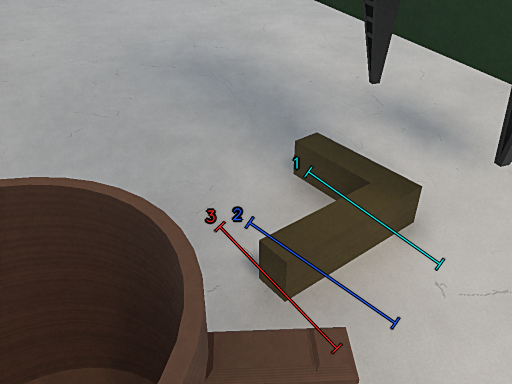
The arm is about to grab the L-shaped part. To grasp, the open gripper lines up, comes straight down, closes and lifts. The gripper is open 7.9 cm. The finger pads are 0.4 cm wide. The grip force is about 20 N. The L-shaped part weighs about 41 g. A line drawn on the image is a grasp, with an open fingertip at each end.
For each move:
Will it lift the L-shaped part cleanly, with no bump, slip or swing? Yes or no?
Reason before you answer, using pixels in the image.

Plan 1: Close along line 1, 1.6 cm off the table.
Open fingertips: (308, 171) and (439, 264)
Way in: clear.
The fingers overlap it by 0.4 cm from their tips.
They meet a corner or a slope.
That's too steep for friction to hold.
Answer: No
